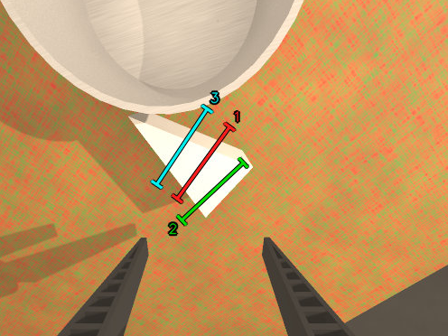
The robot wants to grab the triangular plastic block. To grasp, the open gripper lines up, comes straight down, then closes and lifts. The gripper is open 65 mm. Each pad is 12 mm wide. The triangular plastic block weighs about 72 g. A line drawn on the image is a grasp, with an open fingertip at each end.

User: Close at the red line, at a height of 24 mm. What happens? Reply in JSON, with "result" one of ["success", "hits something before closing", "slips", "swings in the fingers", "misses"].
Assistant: {"result": "success"}
